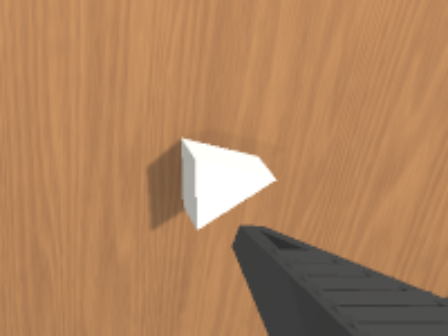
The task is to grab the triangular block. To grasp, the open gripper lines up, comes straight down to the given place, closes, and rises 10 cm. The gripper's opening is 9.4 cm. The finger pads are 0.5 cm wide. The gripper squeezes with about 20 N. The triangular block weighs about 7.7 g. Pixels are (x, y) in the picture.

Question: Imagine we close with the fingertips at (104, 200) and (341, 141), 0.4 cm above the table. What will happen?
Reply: It's held firmly, and lifts cleanly.
